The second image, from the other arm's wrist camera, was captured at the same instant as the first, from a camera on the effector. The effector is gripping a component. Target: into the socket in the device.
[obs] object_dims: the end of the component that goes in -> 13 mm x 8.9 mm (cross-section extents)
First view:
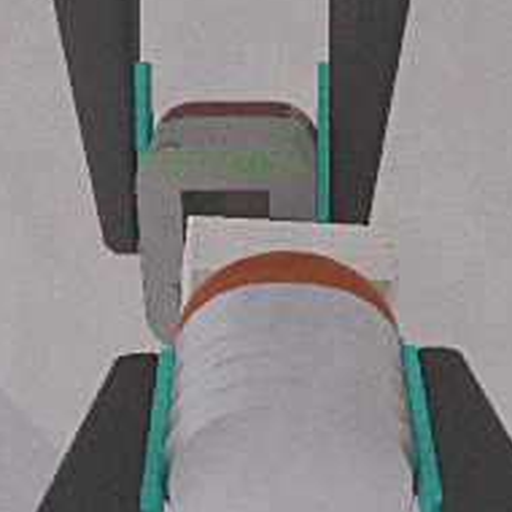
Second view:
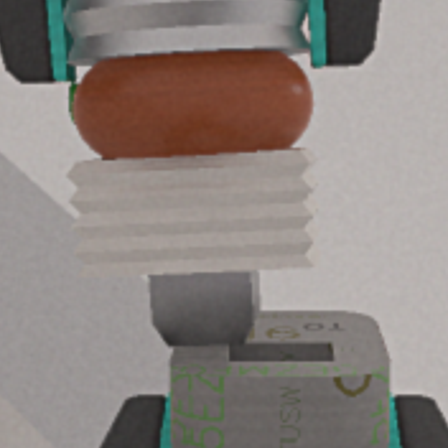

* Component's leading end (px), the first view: (285, 237)
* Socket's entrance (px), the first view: (225, 217)
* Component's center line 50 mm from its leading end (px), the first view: (289, 437)
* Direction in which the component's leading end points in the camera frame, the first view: [0.00, -0.53, 0.85]
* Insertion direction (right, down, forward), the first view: [0.06, -0.47, 0.88]
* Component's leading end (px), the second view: (209, 340)
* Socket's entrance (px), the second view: (280, 351)
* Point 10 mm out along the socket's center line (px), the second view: (280, 274)
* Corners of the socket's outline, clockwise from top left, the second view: (228, 342), (331, 342), (335, 361), (225, 361)
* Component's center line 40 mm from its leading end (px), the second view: (187, 22)
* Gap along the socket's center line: 0.7 mm
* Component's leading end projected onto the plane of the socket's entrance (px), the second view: (209, 345)
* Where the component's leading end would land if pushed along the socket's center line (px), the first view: (285, 235)
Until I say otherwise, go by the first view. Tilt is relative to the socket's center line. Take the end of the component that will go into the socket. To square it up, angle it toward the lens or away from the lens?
Away from the lens
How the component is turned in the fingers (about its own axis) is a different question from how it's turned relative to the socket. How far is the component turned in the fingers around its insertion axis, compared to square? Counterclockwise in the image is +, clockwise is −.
-5.2°
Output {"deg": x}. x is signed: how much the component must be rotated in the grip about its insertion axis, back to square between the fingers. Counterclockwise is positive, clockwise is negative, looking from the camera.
{"deg": 5.2}
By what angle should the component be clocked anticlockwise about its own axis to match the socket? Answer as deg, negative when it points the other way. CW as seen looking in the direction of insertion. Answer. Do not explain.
+5.2
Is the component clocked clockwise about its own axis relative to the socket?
Yes
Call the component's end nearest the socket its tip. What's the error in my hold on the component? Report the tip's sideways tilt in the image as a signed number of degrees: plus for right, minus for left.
-3.7°
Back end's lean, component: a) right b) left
a
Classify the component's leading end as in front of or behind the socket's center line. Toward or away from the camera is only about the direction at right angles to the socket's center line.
Behind
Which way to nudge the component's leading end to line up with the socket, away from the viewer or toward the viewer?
Toward
